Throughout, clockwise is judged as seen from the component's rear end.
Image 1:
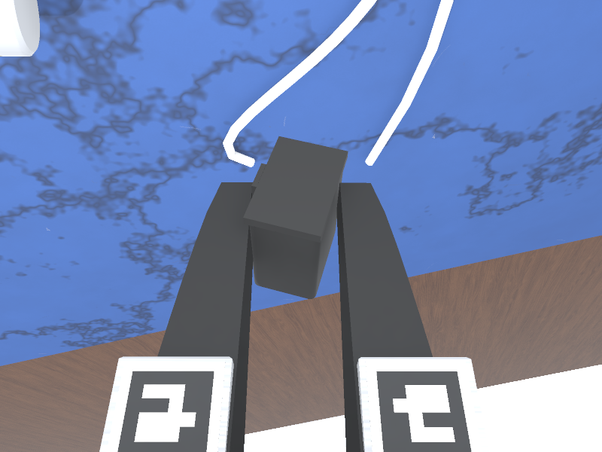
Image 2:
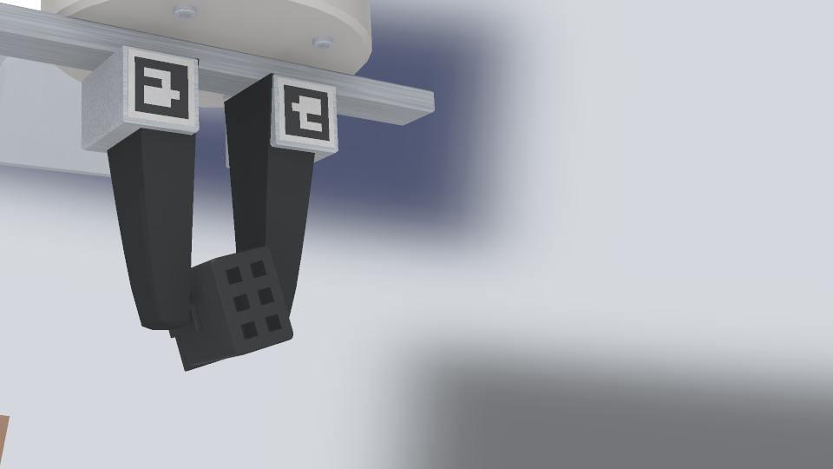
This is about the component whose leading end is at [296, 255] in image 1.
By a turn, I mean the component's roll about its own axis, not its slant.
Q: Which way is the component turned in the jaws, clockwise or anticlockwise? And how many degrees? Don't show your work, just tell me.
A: Clockwise, 16.0°
